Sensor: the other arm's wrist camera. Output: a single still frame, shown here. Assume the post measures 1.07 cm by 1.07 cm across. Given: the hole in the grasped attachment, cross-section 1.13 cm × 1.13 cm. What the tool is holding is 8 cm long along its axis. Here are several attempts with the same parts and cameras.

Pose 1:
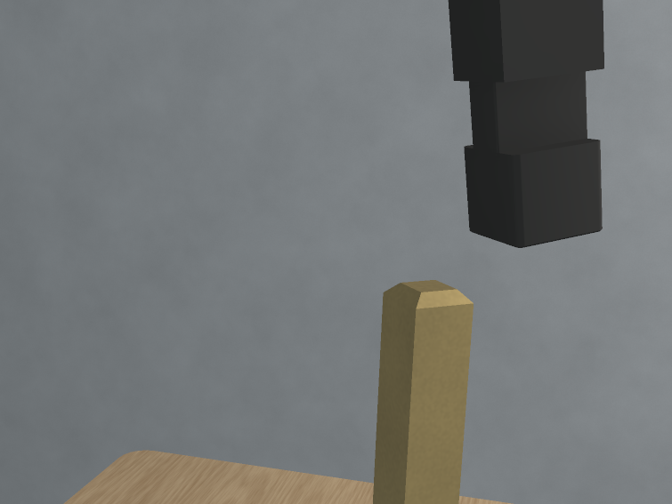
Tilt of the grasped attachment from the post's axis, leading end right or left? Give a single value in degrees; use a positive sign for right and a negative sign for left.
8
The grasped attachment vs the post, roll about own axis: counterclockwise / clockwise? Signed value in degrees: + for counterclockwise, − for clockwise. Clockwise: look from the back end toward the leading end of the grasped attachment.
-4
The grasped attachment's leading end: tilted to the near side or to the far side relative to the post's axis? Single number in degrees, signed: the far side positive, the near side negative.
4
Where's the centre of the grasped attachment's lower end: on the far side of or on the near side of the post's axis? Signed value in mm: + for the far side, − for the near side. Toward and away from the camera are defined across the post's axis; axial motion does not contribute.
10
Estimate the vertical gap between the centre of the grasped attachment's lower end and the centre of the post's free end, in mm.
8

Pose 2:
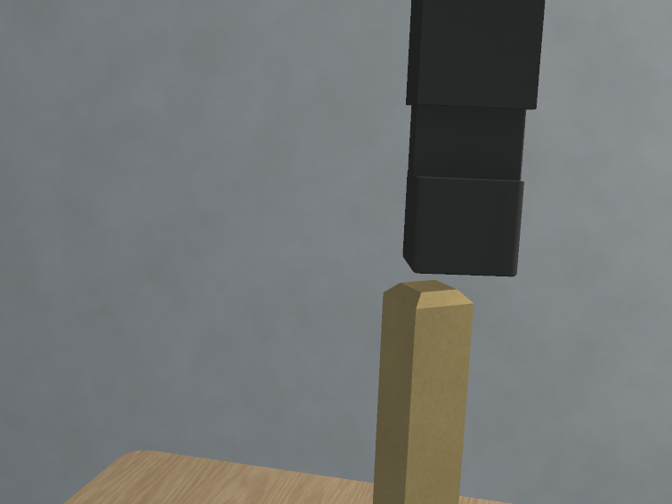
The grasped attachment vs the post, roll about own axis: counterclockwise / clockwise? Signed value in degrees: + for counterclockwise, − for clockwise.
-24
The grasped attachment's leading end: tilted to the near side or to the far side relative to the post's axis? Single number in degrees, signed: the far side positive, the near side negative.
-3
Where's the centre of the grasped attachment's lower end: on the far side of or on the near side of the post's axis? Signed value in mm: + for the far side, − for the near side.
3
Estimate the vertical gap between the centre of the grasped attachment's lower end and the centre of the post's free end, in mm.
3

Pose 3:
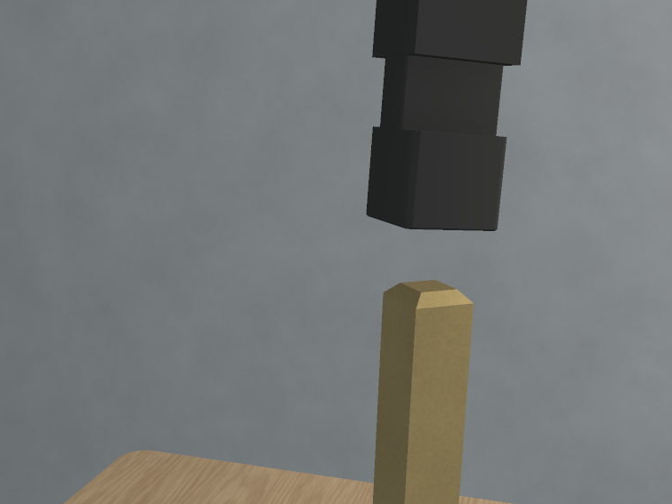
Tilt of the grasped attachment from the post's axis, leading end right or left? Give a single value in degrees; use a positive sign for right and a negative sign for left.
-2
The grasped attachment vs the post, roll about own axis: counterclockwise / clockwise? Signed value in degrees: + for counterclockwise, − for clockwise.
-5
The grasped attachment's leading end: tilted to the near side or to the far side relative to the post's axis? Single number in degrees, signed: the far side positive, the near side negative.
-3
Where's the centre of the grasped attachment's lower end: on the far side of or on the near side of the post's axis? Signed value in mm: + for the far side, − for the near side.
3
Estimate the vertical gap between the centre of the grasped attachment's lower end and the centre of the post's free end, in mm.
10

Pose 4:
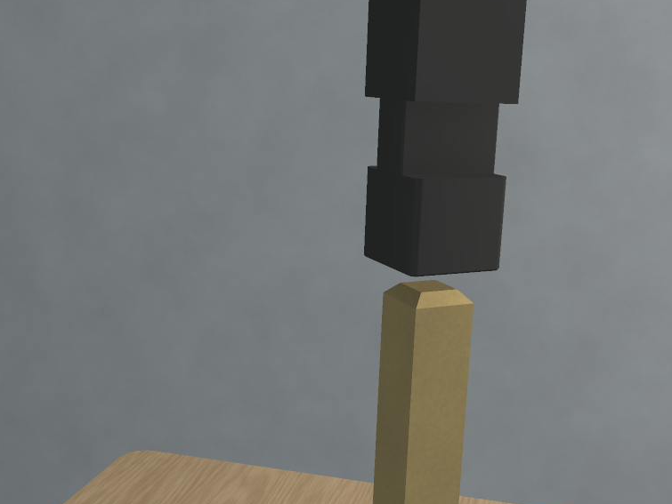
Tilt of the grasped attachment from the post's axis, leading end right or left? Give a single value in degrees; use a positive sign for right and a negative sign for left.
0
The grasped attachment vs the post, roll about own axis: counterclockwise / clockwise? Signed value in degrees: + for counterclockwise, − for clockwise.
0
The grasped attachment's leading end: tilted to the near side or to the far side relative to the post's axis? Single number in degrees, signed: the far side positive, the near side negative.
0
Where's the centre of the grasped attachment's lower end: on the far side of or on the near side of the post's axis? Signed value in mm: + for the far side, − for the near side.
0
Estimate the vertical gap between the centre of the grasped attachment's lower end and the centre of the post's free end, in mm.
4
